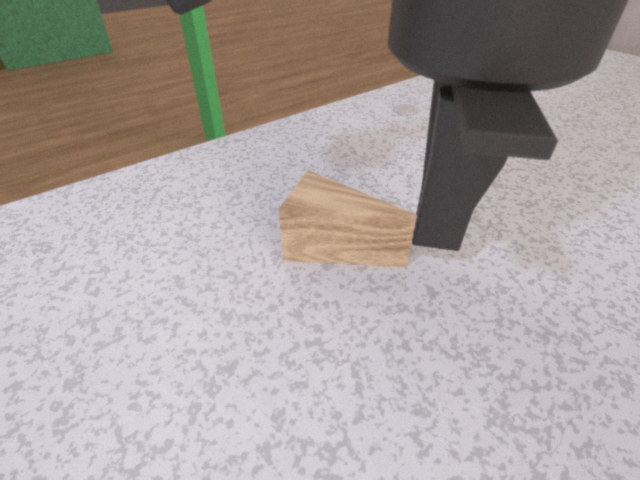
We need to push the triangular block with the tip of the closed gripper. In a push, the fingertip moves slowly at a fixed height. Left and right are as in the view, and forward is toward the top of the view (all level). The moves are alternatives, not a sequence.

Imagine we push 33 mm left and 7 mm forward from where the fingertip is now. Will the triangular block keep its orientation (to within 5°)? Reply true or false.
false

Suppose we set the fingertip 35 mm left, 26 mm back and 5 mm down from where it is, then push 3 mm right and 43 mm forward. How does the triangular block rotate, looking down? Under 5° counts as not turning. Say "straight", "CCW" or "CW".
CCW

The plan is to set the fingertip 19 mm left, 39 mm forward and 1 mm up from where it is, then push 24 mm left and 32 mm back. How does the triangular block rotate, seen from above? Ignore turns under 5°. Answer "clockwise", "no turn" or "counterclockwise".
clockwise

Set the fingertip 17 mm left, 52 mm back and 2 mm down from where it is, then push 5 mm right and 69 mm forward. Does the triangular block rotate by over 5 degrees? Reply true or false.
true

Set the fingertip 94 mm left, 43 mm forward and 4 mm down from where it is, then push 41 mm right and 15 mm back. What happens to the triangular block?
It slides, and turns clockwise by about 25° (seen from above).

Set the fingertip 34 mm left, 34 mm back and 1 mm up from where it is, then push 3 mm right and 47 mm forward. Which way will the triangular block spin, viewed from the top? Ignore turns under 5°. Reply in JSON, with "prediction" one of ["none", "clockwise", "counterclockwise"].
{"prediction": "counterclockwise"}

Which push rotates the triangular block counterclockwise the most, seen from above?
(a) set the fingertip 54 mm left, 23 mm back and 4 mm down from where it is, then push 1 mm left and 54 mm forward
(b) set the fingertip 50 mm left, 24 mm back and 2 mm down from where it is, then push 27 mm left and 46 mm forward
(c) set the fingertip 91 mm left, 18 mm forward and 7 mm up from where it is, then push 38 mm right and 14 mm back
(c)

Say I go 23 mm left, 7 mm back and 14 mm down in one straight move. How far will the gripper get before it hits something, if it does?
About 1 mm

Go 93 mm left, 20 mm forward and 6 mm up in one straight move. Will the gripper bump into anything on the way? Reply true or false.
true
